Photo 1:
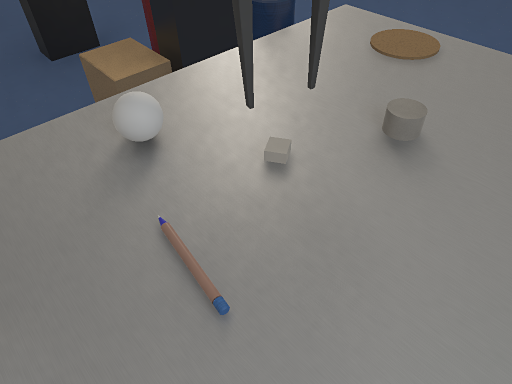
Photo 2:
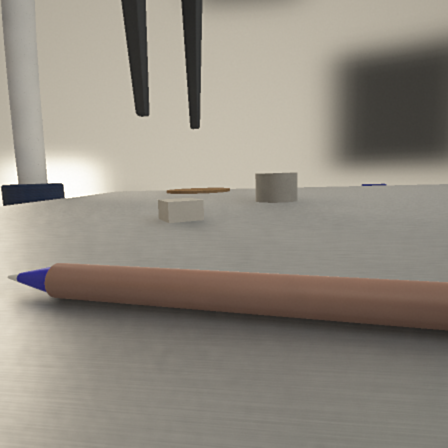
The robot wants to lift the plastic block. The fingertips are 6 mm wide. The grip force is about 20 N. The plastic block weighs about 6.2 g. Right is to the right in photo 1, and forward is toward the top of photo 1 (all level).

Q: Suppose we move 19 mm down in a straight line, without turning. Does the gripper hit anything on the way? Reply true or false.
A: false
